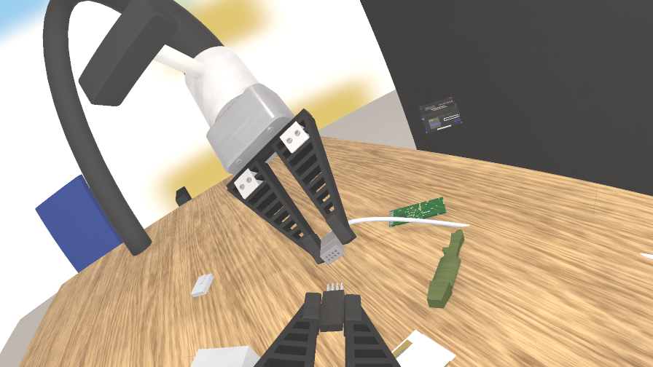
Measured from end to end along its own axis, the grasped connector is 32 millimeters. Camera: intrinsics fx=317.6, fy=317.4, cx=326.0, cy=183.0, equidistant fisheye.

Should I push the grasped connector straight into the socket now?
Not yet. Swing the grasped connector's back end 5° right and 4° to the near side, pivoting on its leading end. Roll it 29° counterclockwise, as seen from its back end. Move the grasped connector 1.7 mm left. Then guide it straight in.

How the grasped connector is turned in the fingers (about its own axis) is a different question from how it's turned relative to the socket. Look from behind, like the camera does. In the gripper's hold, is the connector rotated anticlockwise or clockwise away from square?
It's rotated anticlockwise by 13 degrees.
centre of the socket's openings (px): (332, 255)
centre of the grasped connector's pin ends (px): (335, 285)
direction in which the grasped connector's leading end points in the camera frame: [0.10, -0.41, 0.91]
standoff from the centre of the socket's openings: 30.4 mm
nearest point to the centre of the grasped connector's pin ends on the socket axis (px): (332, 284)
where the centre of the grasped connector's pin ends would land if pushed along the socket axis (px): (335, 256)
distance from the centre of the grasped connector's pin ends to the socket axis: 1.8 mm
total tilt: 6°
